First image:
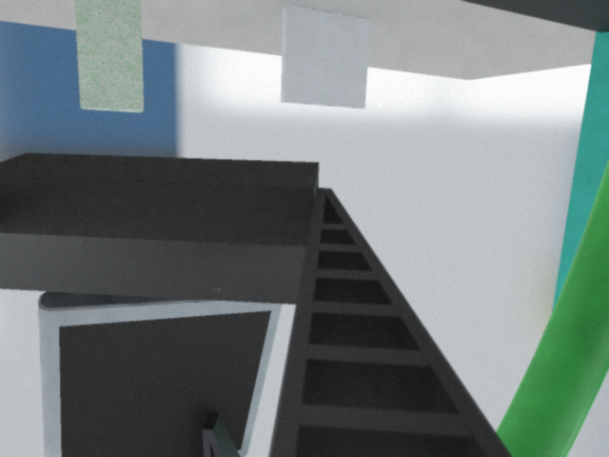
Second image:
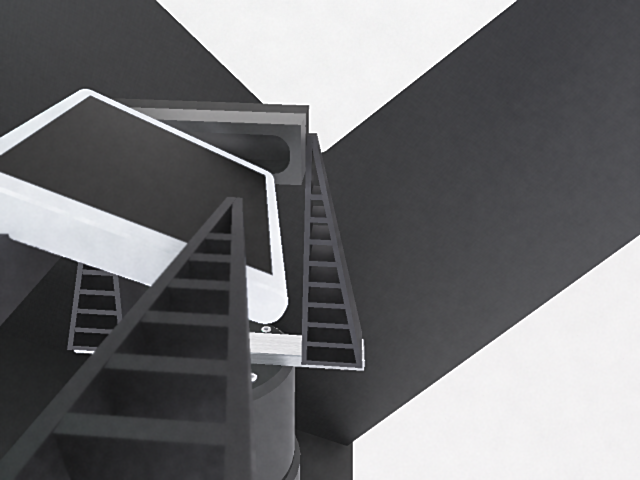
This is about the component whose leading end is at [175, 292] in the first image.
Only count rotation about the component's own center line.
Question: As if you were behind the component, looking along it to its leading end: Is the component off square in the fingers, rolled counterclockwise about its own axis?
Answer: No

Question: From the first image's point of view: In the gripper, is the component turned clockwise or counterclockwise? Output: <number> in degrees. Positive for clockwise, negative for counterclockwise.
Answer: -27.8

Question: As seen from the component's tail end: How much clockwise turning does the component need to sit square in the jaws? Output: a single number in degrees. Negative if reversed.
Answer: -27.8

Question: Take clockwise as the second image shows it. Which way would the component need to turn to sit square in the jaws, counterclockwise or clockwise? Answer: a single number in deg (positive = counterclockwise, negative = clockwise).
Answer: 27.8
